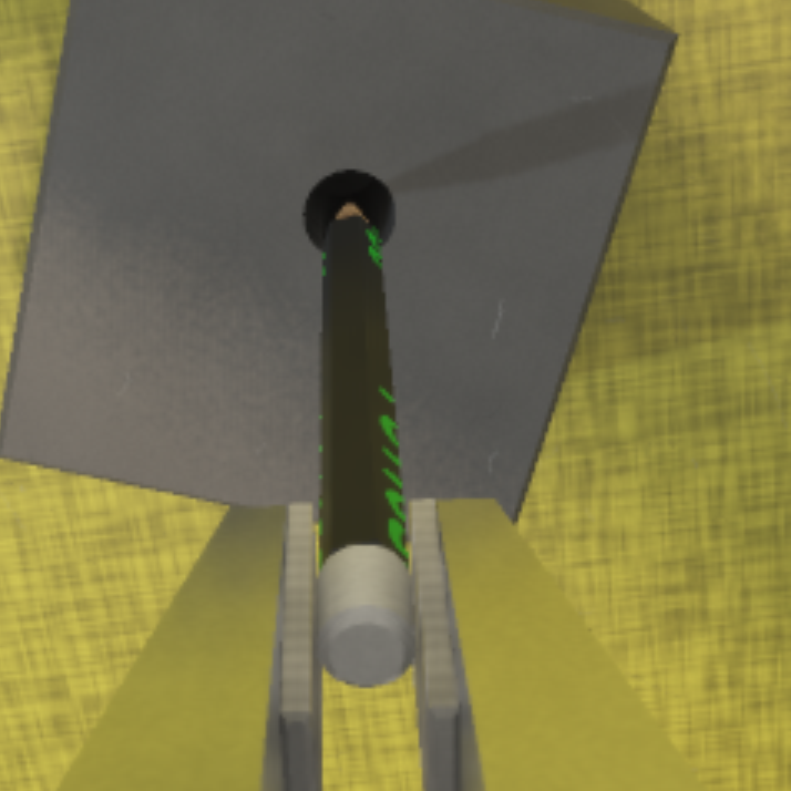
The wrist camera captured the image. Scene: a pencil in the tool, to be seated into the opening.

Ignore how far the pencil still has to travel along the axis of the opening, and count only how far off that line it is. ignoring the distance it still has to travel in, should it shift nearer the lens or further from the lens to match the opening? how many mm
further from the lens, 2.3 mm

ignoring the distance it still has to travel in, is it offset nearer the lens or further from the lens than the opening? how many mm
nearer the lens, 2.3 mm

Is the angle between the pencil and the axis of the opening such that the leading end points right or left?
Right

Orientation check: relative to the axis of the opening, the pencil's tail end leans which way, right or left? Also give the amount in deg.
2 deg left

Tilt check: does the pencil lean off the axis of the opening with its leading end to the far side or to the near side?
Near side

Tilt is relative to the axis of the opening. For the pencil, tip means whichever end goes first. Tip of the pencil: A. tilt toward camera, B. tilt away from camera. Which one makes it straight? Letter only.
B
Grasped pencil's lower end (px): (349, 202)
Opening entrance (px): (349, 215)
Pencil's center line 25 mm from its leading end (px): (351, 265)
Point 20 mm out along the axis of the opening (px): (355, 256)
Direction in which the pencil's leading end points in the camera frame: [0.03, -0.46, 0.89]
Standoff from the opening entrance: 1.3 mm
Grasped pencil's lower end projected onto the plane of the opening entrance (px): (348, 200)
